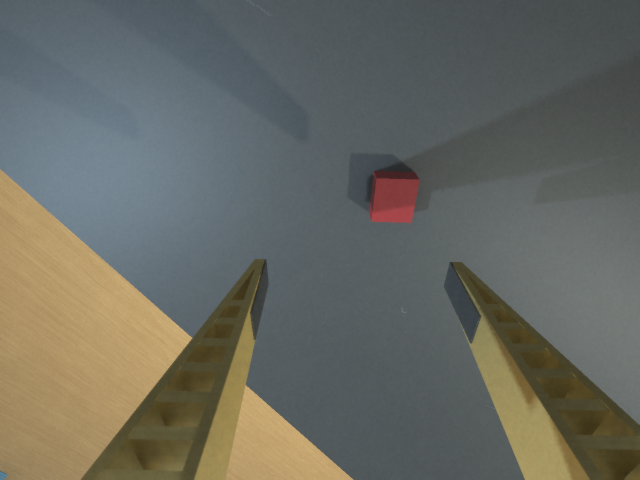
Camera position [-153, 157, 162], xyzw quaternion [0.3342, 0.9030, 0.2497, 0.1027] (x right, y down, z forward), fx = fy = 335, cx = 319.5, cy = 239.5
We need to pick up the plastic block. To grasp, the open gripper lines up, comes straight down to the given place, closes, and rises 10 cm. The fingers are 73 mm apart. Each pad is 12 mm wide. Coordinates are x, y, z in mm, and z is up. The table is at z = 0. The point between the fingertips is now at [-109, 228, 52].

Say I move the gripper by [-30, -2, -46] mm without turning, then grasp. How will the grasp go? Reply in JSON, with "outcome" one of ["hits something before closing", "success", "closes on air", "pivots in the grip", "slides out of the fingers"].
{"outcome": "success"}

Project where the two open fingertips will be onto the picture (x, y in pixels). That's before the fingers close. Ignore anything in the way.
[321, 182] and [470, 183]

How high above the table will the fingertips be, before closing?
6 mm

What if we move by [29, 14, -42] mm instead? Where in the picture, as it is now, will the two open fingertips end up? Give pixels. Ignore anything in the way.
[260, 269] and [390, 271]

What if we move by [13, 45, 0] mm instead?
[316, 343] and [471, 346]

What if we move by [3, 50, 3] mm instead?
[339, 346] and [498, 349]

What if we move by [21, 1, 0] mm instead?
[235, 297] and [404, 300]
